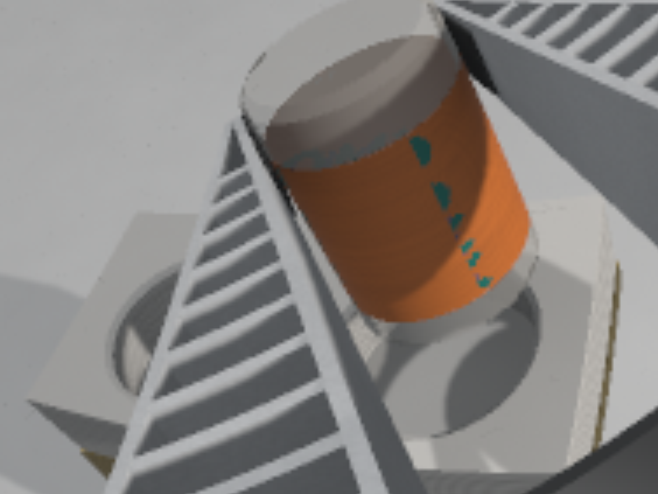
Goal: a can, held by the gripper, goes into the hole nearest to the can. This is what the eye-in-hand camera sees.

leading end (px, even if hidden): (451, 278)
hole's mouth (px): (430, 341)
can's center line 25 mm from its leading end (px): (406, 189)
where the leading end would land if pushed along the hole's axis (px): (463, 307)

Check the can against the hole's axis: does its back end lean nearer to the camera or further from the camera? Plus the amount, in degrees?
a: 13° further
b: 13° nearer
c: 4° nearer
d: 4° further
a

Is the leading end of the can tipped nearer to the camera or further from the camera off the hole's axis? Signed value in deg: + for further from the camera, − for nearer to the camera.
-13

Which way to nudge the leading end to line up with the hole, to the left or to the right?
left

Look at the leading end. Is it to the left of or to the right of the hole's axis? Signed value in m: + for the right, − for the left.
0.009

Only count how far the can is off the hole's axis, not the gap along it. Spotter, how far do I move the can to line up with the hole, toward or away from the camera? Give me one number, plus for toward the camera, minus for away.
+4 mm

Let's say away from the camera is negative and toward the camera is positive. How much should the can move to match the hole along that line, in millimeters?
+4 mm
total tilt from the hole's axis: 13°
